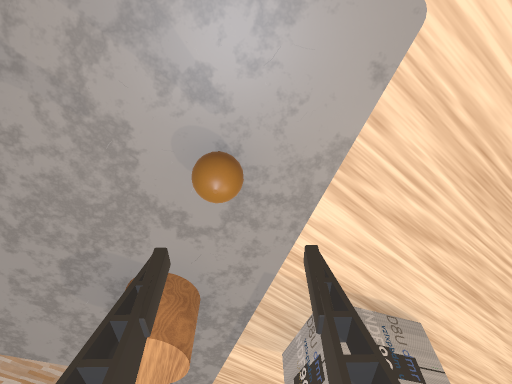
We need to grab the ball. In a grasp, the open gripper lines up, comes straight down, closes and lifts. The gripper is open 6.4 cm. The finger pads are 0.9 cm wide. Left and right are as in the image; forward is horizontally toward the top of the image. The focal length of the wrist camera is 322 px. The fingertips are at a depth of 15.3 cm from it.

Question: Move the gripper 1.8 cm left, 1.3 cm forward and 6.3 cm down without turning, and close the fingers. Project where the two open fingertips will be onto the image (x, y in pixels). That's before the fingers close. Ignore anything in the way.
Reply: (159, 166) and (263, 164)

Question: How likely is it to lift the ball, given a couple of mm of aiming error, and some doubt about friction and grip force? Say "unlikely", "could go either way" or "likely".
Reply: likely
